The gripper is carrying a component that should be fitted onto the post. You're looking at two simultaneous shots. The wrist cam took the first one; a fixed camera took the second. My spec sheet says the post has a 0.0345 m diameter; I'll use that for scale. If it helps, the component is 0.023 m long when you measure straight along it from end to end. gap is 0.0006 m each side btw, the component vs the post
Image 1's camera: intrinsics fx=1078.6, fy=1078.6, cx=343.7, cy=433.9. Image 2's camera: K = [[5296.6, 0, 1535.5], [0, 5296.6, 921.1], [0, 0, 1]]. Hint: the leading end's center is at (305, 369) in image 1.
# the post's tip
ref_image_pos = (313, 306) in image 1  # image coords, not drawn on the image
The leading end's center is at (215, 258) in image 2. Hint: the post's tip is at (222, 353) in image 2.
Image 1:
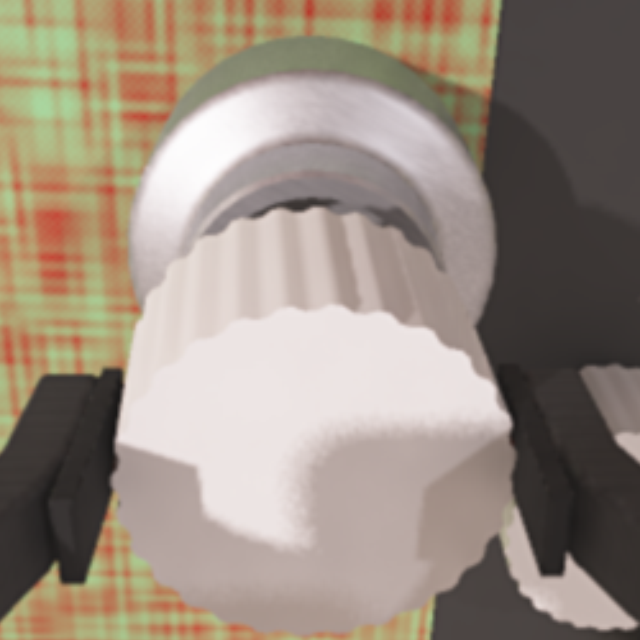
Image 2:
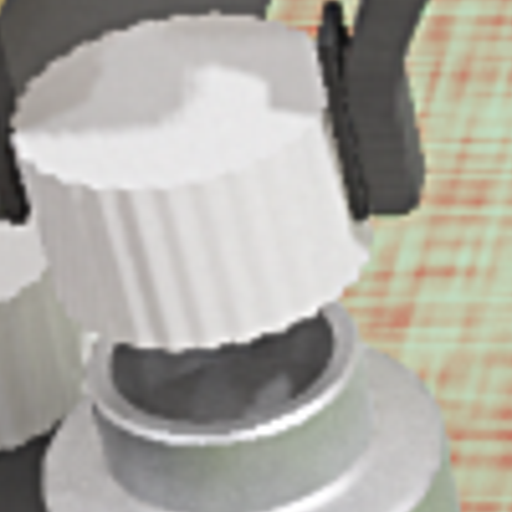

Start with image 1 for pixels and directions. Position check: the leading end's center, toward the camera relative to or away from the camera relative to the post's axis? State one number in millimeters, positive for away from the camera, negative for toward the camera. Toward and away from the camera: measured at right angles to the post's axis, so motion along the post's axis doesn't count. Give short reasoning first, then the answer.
Image 1: leading end at (305, 369), post at (313, 306)
Image 2: leading end at (215, 258), post at (222, 353)
Let g be the gap along the axis, d the offset away from image 1's camera, and s the offset to the right in image 1
s ≈ -1.1 mm
In image 1 it looks 7.2 mm out along the axis: 0.39 g + 0.92 d + 0.01 s = 7.2
In image 2 it looks 11.7 mm out along the axis: 0.8 g + 0.58 d + 0.17 s = 11.7
Solving: g = 13.2 mm, d = 2.2 mm
Final answer: 2.2
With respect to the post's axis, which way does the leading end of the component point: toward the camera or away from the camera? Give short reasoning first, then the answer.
If it were straight, the component would be seen about 26° from end-on
It's seen about 30° from end-on
Its rear end leans 30 - 26 = 4° away from the camera, so its leading end points toward the camera
Final answer: Toward
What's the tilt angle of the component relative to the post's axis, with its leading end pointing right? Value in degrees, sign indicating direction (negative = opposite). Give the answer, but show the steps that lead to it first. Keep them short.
Leading end at (305, 369)
20 mm back along its center line: (315, 468)
If it were straight, that would be at (305, 458)
The difference has a component of 10.1 px right
At about 9.97 px/mm, that's 10.1 / 9.97 = 1.0 mm
Its rear end leans asin(1.0 / 20) = 3° that way, so its leading end points left
Final answer: -3
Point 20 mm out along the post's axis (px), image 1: (315, 379)
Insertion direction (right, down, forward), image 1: [-0.03, -0.50, 0.87]
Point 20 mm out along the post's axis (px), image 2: (194, 226)
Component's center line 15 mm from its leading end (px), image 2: (188, 157)
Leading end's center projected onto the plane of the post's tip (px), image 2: (233, 342)
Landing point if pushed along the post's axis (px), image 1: (305, 322)
